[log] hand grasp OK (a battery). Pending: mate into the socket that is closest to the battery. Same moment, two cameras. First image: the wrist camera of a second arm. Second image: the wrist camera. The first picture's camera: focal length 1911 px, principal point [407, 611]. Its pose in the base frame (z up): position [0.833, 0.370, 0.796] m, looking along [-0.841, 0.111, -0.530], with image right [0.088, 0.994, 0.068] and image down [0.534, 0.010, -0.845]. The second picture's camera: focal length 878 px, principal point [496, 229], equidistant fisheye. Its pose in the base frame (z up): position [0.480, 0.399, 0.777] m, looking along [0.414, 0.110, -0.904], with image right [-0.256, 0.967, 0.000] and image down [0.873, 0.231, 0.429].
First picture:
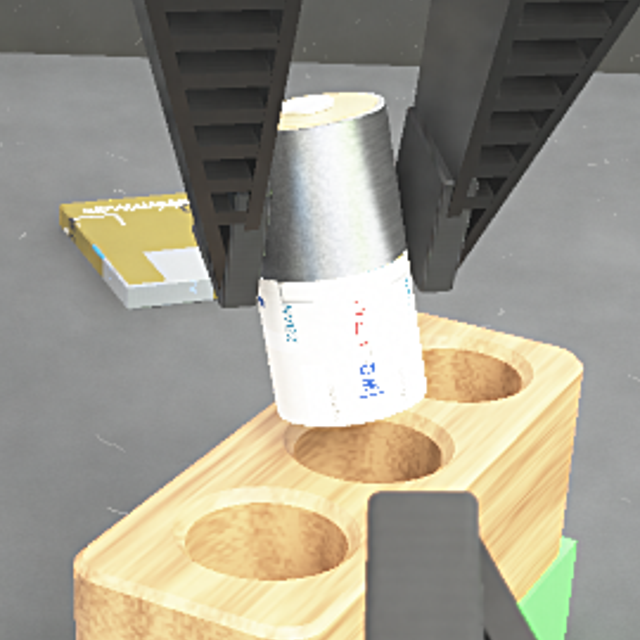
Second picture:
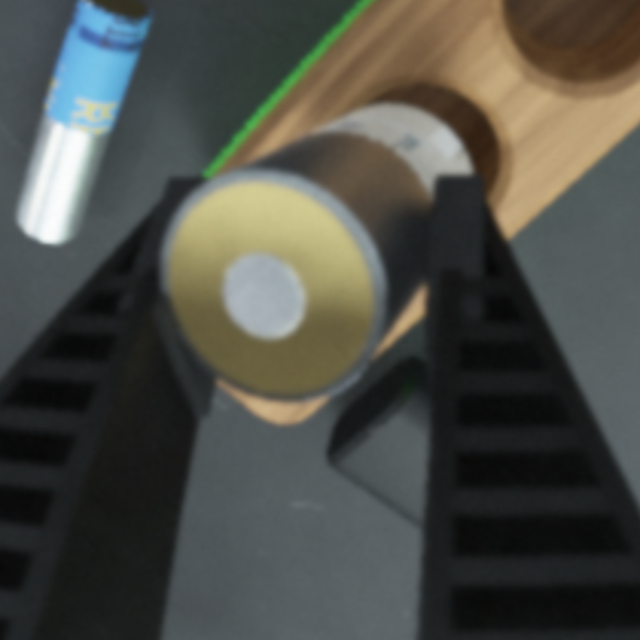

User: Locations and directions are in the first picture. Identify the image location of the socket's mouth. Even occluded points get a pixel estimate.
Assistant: [369, 442]

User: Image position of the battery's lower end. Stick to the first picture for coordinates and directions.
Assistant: [352, 400]

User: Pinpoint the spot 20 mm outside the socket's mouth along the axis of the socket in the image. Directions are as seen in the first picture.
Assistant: [375, 338]

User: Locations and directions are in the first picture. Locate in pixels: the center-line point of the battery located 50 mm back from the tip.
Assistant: [306, 110]

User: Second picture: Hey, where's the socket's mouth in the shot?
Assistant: [421, 162]

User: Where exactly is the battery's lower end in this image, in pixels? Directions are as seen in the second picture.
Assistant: [392, 186]

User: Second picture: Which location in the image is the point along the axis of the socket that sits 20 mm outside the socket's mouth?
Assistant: [410, 212]

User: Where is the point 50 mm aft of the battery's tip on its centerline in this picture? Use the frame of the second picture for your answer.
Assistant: [266, 292]

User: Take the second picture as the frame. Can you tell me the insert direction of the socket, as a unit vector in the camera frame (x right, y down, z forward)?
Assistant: [0.00, -0.43, 0.90]

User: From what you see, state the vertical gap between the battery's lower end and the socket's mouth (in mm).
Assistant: 9 mm

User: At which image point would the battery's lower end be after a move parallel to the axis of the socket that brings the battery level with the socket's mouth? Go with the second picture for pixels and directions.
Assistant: [398, 165]

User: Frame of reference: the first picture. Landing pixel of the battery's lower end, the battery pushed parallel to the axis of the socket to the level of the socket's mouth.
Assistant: [349, 446]

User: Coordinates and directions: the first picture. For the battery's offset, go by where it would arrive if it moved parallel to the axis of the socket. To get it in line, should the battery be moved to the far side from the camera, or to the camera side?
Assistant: To the far side from the camera, 2 mm.

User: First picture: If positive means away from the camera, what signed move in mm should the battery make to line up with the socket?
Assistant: +2 mm

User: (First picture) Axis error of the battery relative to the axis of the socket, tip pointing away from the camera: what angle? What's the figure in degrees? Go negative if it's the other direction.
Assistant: -6

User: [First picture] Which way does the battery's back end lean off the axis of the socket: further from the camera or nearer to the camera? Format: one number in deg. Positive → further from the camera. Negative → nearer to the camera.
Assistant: 6

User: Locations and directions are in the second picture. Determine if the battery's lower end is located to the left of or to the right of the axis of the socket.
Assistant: left
